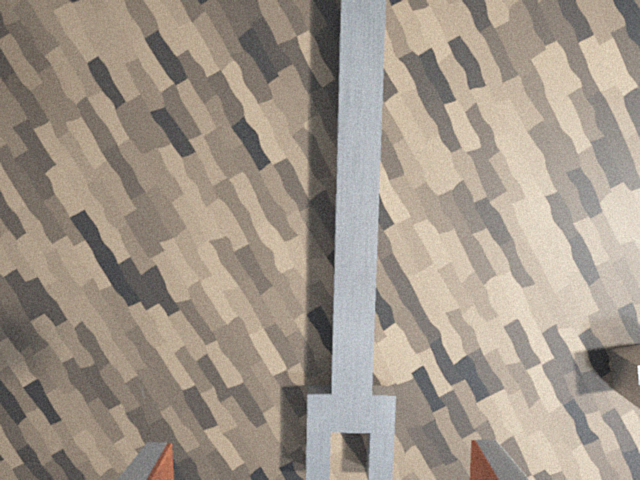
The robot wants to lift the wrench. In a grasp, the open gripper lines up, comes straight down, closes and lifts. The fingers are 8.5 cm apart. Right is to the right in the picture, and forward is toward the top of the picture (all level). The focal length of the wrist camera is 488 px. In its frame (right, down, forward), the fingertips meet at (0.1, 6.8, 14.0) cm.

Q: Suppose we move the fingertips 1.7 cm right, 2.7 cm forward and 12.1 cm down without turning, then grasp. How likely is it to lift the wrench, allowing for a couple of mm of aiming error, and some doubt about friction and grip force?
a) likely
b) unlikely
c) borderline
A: a
